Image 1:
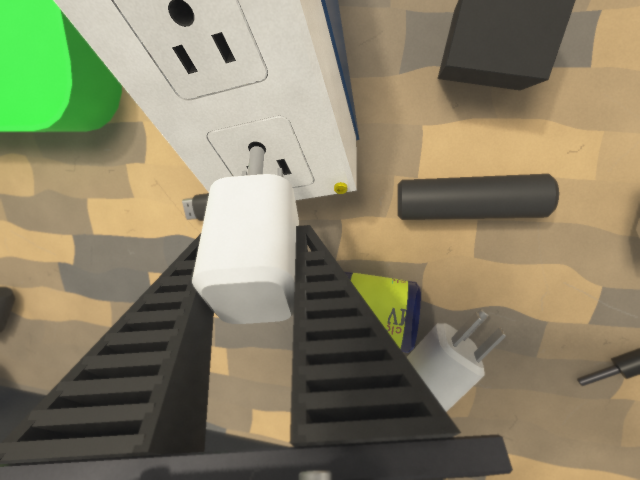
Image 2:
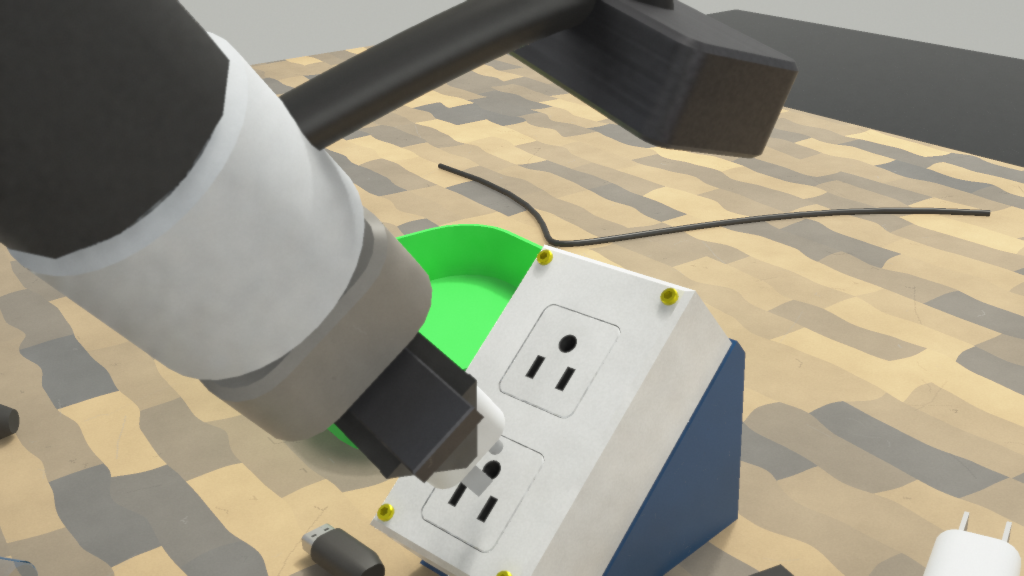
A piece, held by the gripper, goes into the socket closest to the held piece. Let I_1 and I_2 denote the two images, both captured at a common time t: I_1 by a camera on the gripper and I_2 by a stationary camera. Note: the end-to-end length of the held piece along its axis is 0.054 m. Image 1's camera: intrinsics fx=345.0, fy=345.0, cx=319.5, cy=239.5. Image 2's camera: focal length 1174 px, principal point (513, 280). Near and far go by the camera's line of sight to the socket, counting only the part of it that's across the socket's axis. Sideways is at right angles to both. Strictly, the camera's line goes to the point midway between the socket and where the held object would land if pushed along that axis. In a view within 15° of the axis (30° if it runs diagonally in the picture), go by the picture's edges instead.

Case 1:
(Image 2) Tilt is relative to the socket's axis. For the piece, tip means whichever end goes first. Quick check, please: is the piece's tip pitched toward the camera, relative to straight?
No

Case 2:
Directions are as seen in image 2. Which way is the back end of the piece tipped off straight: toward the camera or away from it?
The back end is tipped toward the camera.

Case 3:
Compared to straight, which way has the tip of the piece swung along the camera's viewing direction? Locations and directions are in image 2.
Away from the camera

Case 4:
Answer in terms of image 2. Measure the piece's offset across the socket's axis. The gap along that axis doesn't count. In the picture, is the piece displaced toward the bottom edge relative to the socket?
No

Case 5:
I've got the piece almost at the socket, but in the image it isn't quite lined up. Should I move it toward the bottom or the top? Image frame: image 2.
bottom

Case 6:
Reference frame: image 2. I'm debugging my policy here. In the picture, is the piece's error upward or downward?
Upward

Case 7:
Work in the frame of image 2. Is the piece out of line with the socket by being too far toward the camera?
Yes

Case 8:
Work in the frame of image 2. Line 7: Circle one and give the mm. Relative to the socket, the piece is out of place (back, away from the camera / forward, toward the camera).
Forward, toward the camera, 2 mm

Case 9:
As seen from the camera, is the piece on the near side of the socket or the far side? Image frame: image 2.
near

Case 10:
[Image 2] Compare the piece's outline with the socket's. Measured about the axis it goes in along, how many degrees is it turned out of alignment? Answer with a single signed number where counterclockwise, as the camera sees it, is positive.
-13 degrees

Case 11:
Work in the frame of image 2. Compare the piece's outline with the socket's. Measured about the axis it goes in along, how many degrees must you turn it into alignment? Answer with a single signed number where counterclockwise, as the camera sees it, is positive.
+13 degrees

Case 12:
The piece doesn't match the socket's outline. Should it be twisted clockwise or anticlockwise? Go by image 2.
anticlockwise
